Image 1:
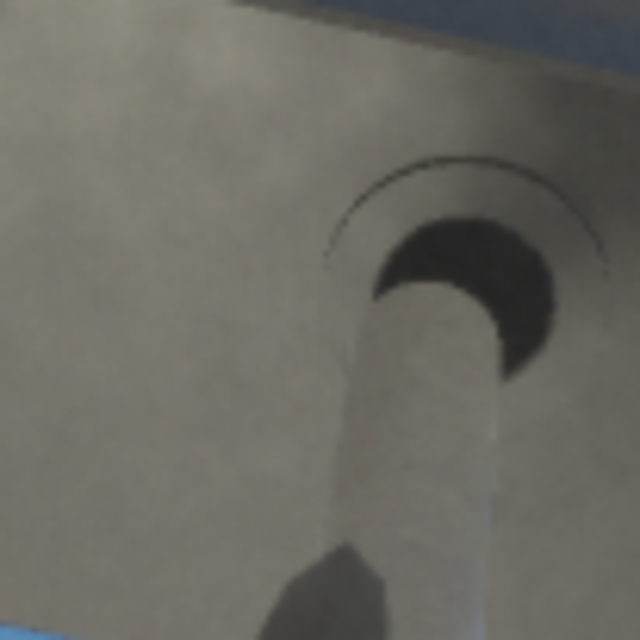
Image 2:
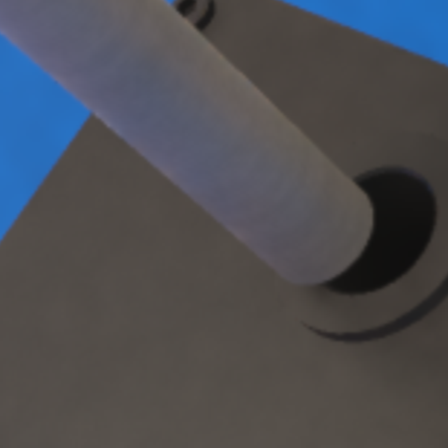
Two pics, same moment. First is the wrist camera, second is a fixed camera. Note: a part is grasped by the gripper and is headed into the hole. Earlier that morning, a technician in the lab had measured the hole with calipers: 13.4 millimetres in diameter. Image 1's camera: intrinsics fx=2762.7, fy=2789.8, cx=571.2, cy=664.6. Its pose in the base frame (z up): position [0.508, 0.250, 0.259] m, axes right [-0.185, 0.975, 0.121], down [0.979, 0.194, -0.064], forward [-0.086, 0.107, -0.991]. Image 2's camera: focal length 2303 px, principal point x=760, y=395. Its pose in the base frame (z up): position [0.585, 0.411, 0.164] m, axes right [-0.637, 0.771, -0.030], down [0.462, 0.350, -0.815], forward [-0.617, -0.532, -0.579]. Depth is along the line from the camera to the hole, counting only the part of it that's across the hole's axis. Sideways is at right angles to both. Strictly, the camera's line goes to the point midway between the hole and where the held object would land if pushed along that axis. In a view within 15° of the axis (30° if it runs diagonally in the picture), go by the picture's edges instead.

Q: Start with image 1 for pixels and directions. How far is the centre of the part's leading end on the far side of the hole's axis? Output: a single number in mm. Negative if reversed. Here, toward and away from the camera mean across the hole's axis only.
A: +3
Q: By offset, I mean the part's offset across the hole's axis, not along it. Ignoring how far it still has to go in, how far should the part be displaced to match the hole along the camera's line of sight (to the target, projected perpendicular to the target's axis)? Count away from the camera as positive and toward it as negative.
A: -3 mm
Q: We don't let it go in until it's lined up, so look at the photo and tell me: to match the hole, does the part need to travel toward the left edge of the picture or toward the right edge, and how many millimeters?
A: Toward the right edge, 2 mm
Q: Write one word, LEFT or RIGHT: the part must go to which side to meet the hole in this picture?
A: RIGHT
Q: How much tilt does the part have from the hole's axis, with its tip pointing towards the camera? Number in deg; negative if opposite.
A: 0.0
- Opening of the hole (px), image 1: x=465, y=304
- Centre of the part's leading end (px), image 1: x=427, y=351
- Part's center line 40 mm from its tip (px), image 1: x=398, y=595
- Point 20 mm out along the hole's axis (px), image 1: x=455, y=410
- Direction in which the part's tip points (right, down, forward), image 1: [0.00, -0.48, 0.88]
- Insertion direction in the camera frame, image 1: [0.00, -0.48, 0.88]
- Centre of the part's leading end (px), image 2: x=321, y=233
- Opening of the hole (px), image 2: x=372, y=230
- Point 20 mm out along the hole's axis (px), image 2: x=257, y=120
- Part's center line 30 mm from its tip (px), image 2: x=133, y=60
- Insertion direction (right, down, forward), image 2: [0.37, 0.43, 0.82]
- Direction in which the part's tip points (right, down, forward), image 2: [0.37, 0.43, 0.82]
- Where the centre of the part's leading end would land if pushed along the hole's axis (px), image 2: x=339, y=249
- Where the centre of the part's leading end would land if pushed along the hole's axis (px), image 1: x=429, y=335
